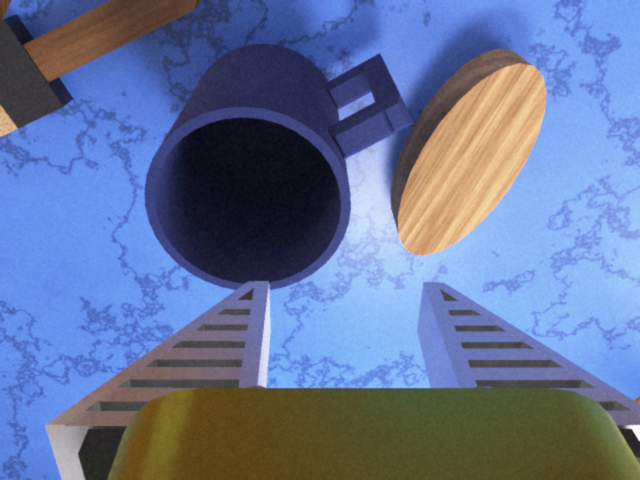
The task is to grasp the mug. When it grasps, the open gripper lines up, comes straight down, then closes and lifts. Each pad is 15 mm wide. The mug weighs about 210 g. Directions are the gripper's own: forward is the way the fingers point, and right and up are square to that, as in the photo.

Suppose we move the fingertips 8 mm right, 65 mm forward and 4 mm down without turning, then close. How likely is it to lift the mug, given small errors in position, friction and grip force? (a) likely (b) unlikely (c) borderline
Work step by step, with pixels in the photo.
Open fingertips: (304, 203) and (410, 204)
Their height above the table: 99 mm
Way in: clear.
Between the pads: nothing. They close 2 mm short of it.
Answer: b
